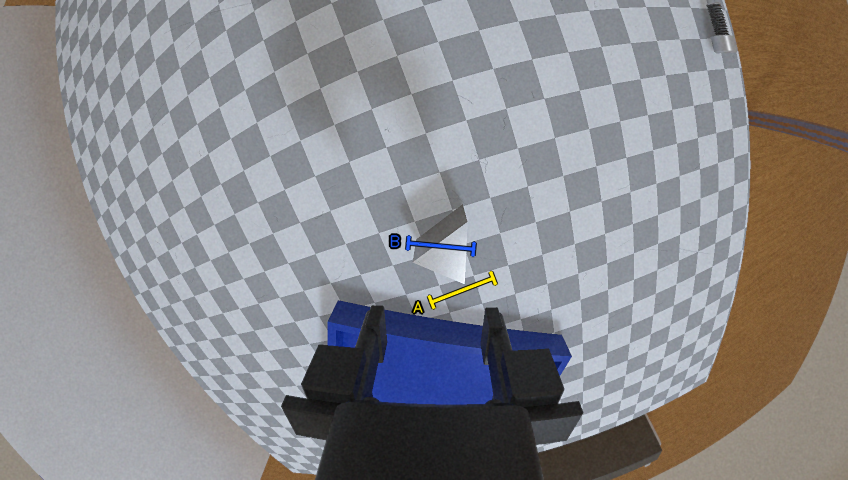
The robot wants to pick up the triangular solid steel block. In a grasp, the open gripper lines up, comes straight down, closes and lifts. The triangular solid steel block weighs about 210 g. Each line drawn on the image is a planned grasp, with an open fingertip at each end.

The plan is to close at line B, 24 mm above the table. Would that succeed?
Yes
